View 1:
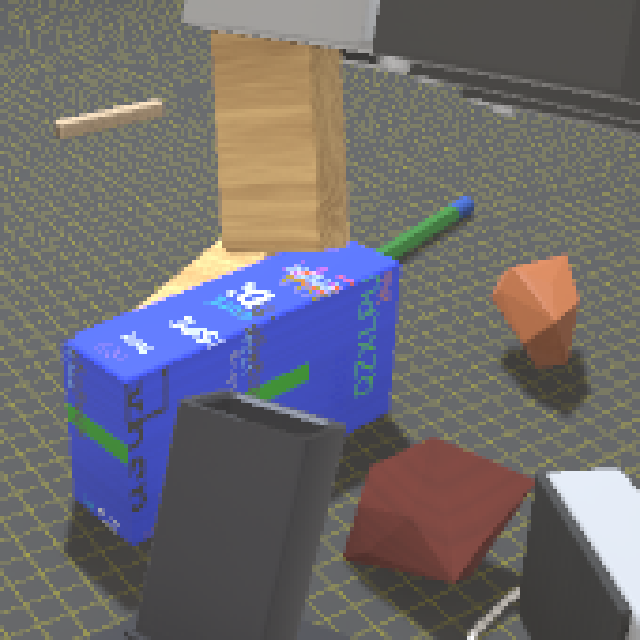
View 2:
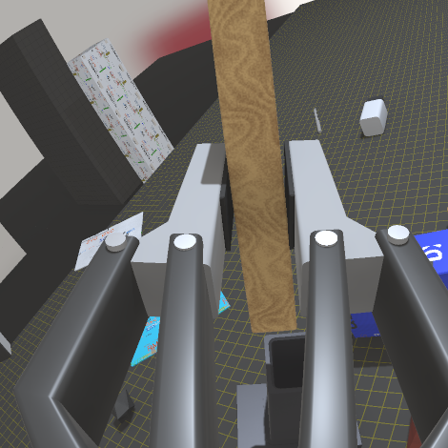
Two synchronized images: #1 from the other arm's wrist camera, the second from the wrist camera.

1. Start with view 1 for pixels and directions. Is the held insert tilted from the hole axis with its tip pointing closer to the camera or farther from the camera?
Closer
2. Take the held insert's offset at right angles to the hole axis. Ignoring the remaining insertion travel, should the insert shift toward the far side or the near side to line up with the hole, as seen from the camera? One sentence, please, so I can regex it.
It should shift toward the far side.
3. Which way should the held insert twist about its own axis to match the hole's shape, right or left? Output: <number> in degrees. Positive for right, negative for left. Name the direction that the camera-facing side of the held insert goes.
3.1
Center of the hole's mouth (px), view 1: [264, 412]
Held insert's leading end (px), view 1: [286, 251]
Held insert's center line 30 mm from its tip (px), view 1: [278, 95]
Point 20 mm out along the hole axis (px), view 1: [283, 317]
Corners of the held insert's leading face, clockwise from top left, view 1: [227, 254], [258, 250], [345, 248], [317, 252]
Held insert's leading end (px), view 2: [274, 314]
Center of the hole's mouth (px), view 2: [294, 361]
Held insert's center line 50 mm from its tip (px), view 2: [258, 179]
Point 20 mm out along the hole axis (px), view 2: [295, 333]
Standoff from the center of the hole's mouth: 34 mm
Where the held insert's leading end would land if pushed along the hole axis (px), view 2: [275, 364]
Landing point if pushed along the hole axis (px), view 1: [253, 419]
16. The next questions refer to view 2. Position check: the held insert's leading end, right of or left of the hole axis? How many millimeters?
Left, 7 mm
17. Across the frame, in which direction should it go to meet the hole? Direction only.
right
